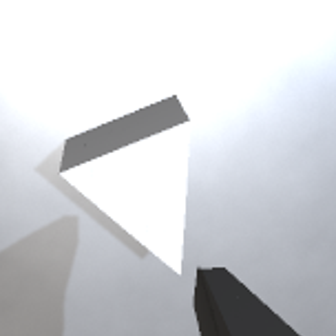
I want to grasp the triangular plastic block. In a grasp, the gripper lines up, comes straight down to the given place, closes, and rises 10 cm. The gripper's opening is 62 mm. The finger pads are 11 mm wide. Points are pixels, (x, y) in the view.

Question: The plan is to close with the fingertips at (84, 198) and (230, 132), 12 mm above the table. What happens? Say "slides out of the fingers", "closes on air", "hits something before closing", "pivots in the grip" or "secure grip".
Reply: secure grip
